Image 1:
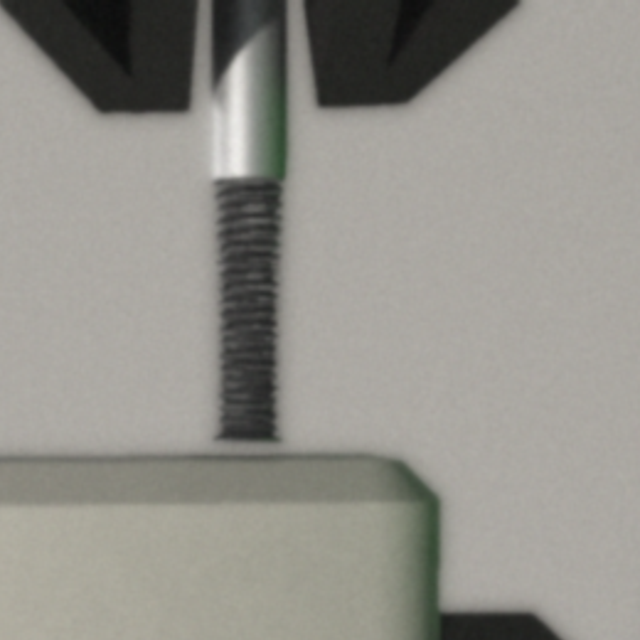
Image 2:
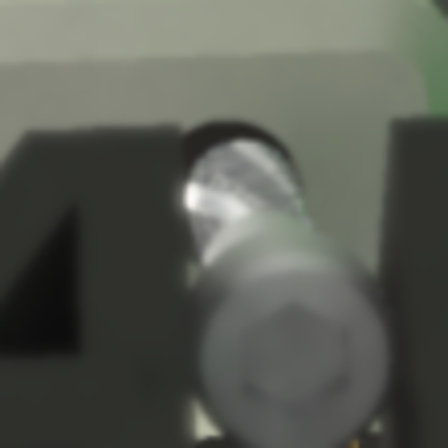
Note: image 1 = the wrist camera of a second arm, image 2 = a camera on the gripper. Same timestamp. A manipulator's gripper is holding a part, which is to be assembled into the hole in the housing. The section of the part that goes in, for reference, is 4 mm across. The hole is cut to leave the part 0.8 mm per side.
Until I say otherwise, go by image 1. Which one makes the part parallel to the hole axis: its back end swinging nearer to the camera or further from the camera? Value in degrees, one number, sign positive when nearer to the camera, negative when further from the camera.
0.0
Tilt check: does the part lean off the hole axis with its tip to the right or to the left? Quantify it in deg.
Right, 0.1°
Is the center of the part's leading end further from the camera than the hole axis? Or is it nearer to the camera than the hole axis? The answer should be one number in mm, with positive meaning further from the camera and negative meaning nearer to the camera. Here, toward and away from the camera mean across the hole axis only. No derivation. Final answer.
+0.2
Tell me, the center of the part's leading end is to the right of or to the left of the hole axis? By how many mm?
Right, 0.5 mm
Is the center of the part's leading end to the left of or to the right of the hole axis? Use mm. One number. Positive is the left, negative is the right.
-0.5
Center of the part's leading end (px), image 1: (248, 443)
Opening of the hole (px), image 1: (238, 455)
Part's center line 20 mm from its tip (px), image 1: (249, 30)
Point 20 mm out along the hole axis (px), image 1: (239, 42)
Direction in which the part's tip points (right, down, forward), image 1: [0.01, 0.99, 0.14]
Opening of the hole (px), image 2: (226, 195)
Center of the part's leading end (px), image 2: (241, 193)
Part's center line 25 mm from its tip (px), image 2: (293, 355)
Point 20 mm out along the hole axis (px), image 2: (264, 318)
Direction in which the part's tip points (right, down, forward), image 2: [-0.02, -0.19, 0.98]
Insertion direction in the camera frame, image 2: [-0.02, -0.19, 0.98]
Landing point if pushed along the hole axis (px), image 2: (240, 190)
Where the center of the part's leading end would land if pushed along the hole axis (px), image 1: (248, 455)
